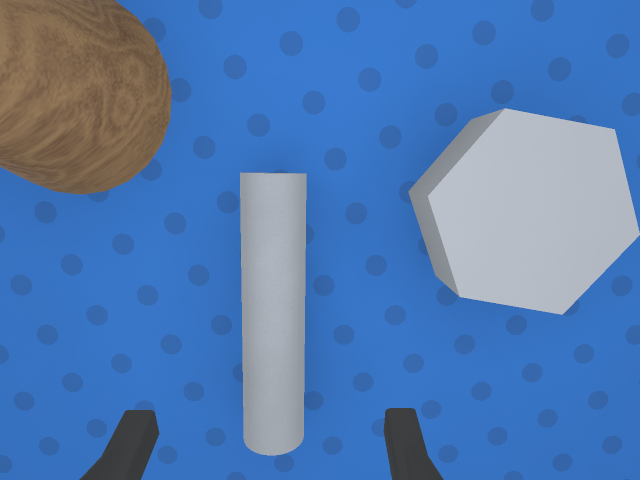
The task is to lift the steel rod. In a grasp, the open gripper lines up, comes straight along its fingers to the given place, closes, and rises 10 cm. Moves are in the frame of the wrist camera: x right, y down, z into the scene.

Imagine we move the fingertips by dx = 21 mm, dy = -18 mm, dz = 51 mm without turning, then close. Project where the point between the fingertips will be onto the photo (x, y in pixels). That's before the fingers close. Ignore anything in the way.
(341, 317)

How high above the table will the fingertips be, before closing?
15 mm

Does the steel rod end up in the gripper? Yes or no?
No
